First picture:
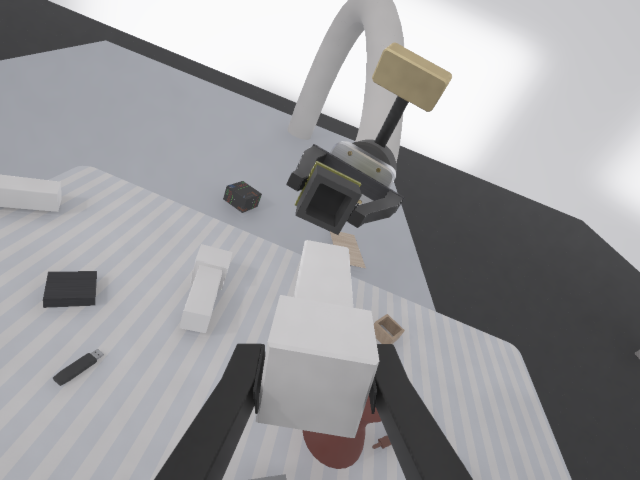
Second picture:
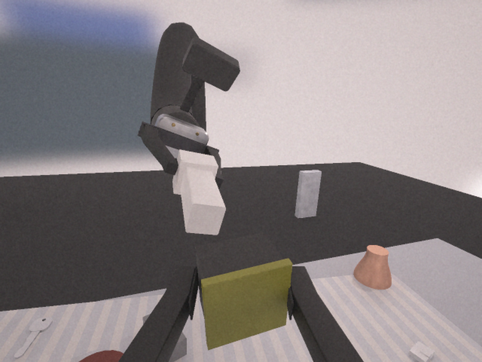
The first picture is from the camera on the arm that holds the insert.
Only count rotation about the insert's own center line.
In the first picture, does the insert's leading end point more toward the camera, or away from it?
Away
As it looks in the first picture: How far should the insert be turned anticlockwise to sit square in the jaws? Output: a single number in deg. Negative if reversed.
10
